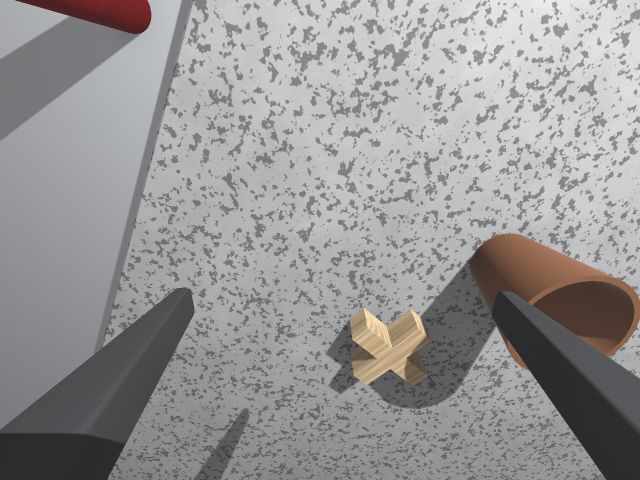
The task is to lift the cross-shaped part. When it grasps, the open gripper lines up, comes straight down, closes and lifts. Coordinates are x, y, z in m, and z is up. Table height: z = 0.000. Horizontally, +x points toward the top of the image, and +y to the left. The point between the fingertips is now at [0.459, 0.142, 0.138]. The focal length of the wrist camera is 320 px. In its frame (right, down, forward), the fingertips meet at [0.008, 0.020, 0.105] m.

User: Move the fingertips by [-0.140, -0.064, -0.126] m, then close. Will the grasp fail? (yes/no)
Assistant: no

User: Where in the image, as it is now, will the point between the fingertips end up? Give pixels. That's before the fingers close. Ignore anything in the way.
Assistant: [402, 345]

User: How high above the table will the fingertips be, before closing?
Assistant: 0.011 m
